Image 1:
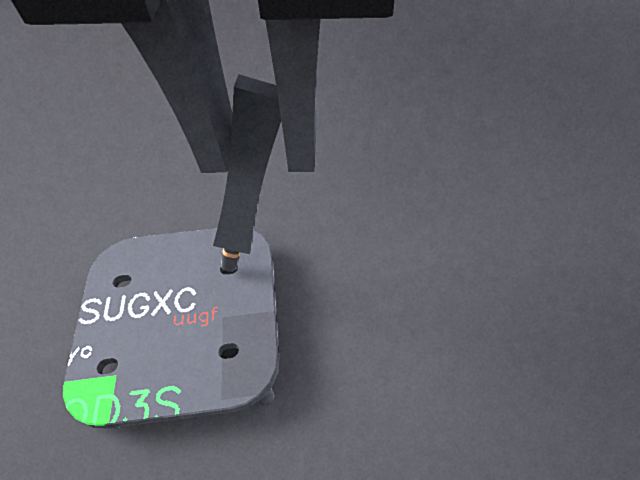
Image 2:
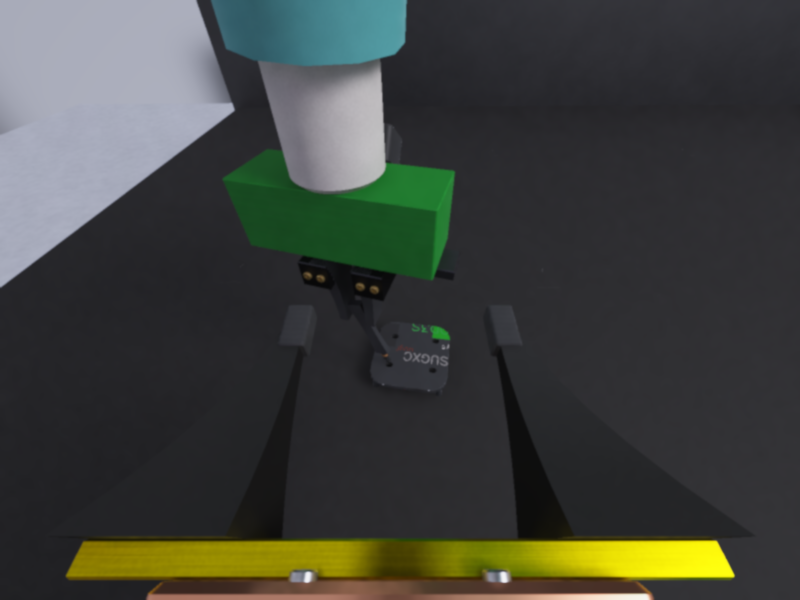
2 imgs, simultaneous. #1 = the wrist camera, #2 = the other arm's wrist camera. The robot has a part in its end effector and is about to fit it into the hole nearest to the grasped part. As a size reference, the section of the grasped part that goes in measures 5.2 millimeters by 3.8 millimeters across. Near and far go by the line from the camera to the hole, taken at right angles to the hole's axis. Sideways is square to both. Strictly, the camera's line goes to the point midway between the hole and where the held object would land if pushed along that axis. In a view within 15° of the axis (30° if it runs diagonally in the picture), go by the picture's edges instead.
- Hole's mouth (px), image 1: (229, 268)
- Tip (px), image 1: (228, 266)
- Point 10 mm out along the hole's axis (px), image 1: (222, 251)
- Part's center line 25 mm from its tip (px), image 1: (238, 216)
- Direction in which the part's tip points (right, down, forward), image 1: [-0.26, 0.59, 0.76]
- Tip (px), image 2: (388, 360)
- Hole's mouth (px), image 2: (389, 364)
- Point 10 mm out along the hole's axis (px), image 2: (388, 357)
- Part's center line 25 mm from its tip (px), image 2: (377, 340)
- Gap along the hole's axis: 3.4 mm
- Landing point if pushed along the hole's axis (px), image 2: (388, 362)
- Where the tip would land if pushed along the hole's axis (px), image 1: (230, 272)
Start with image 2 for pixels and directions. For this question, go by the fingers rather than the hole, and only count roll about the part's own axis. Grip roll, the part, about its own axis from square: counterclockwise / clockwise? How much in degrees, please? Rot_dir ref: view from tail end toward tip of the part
4 degrees clockwise
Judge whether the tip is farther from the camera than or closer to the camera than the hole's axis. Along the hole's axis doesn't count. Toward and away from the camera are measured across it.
Farther
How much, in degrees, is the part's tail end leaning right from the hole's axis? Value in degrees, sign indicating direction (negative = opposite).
-17
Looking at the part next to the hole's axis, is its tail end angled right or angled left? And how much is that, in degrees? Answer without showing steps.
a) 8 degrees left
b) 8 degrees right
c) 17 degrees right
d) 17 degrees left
d
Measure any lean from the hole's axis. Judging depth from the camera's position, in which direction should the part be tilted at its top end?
Toward the camera's position
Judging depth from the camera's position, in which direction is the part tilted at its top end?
Away from the camera's position
